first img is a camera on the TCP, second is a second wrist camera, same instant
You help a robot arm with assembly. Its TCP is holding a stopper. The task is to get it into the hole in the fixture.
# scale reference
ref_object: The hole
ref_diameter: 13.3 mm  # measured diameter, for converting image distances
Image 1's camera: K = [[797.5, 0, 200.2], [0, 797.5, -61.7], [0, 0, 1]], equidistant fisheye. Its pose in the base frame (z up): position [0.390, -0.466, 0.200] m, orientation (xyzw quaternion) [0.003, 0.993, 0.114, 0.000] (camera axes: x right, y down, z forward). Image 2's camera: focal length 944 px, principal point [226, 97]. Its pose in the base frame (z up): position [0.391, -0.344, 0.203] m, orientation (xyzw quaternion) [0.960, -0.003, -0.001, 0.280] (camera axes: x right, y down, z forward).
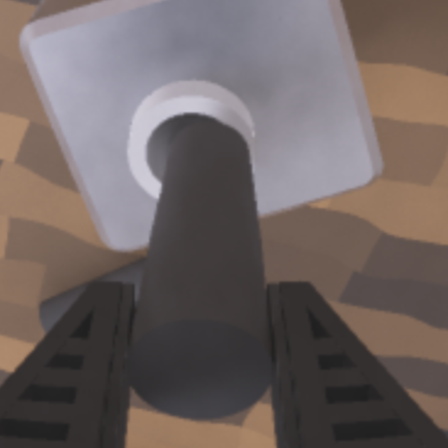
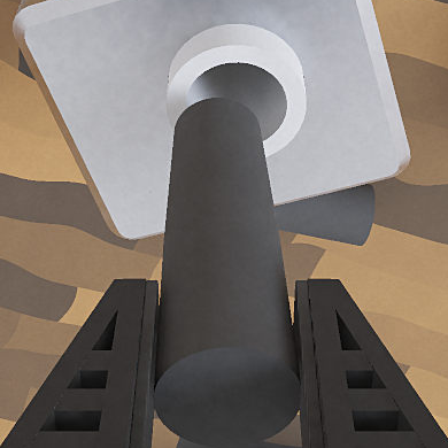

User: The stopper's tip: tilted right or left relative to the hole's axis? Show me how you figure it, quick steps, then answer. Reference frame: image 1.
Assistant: Tip at [209, 156]
30 mm back along its center line: [203, 293]
If it were straight, that would be at [212, 293]
The difference has a component of 9.1 px left
At about 9.68 px/mm, that's 9.1 / 9.68 = 0.9 mm
Its back end leans asin(0.9 / 30) = 2° that way, so its tip points right
So: Right
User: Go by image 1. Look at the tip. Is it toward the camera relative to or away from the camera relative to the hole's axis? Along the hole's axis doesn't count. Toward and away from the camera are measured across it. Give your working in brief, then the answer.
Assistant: Image 1: tip at [209, 156], hole at [192, 154]
Image 2: tip at [217, 134], hole at [236, 106]
Let g be the gap along the axis, d the offset away from image 1's camera, and s the offset to the right in image 1
s ≈ 2.4 mm
In image 1 it looks 0.3 mm out along the axis: 0.48 g + 0.88 d - 0.02 s = 0.3
In image 2 it looks 3.5 mm out along the axis: 0.54 g - 0.84 d - 0.02 s = 3.5
Solving: g = 3.9 mm, d = -1.7 mm
So: Toward
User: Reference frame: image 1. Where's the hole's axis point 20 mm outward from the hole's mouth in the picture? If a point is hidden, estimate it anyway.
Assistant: [190, 233]
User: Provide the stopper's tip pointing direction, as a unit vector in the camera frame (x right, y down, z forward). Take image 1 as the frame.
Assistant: [0.03, -0.23, 0.97]
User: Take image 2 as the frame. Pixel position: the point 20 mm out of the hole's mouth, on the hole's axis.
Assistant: [237, 203]
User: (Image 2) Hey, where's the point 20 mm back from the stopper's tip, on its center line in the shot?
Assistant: [221, 237]
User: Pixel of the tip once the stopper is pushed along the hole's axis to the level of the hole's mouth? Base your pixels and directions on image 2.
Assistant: [217, 117]
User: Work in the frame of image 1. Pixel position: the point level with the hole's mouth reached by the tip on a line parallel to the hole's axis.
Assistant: [209, 143]
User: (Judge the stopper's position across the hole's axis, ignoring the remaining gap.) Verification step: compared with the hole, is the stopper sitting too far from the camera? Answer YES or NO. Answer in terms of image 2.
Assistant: YES
